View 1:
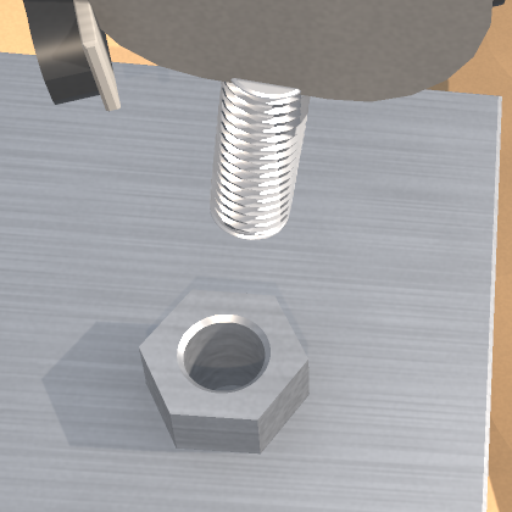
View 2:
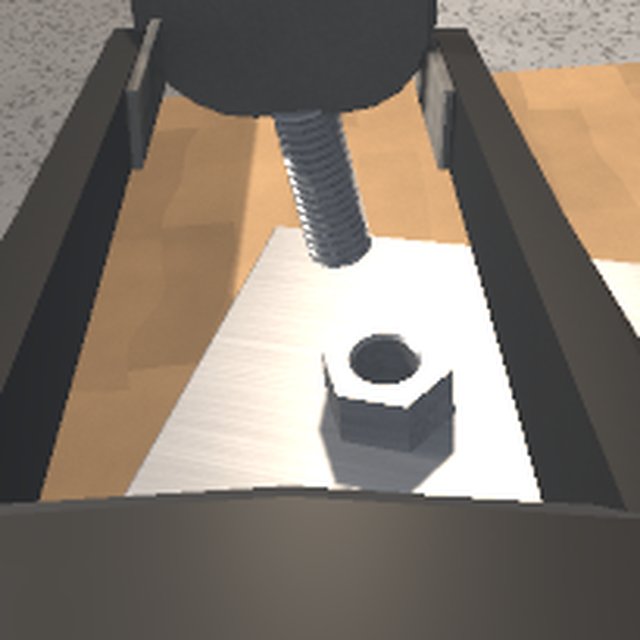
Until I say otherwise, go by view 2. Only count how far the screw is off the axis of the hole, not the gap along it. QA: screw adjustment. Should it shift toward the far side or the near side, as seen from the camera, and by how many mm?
Far side, 4 mm

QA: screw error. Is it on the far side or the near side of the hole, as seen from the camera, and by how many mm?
Near side, 4 mm

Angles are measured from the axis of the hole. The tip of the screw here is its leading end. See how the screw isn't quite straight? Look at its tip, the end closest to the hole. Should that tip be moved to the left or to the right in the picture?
Left

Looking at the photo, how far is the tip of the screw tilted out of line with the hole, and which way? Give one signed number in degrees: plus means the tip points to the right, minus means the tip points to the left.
7°

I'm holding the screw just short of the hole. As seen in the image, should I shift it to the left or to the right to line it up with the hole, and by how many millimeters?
To the right, 5 mm

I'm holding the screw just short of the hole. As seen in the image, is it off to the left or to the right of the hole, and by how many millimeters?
To the left, 5 mm
